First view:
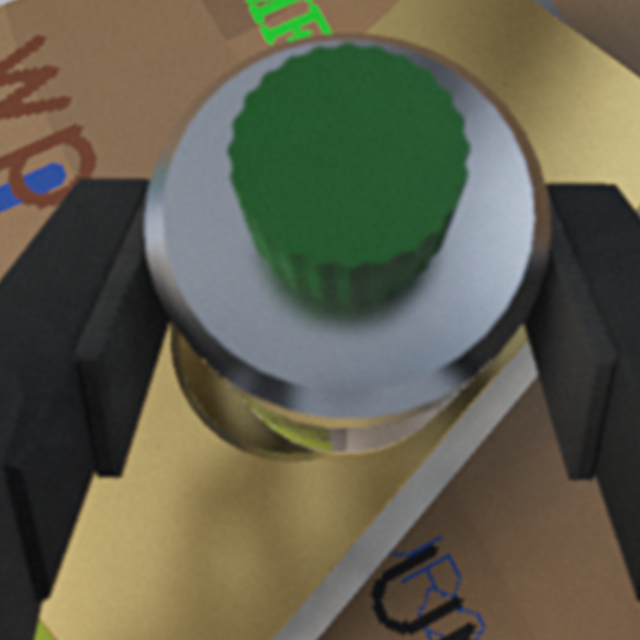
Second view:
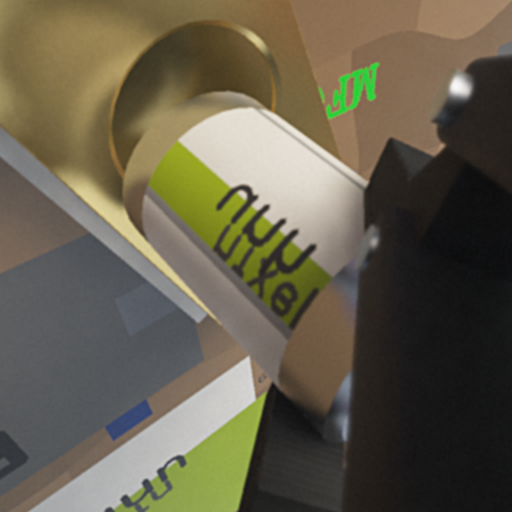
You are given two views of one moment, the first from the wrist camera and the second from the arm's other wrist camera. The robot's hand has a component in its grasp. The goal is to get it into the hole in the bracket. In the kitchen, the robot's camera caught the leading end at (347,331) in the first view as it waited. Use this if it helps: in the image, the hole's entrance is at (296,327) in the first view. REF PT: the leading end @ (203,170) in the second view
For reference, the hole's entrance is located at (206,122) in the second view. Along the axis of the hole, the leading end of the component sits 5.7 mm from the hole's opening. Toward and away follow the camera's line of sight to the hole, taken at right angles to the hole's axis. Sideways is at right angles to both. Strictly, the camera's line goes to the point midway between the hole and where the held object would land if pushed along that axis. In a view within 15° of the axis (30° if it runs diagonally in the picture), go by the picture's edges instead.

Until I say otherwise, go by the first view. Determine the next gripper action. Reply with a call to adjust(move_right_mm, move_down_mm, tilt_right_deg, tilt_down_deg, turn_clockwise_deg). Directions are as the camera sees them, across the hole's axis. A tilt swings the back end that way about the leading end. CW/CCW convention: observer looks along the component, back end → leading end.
adjust(-8.7, -1.9, -3, 0, 0)
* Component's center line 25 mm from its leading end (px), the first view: (347,296)
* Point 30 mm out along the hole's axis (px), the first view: (274,284)
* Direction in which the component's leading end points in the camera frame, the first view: [-0.01, 0.38, 0.93]
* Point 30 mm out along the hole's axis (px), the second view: (296,187)
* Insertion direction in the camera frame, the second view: [-0.71, -0.54, 0.46]
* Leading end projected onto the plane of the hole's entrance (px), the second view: (189,158)
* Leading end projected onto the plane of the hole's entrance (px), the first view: (348,338)
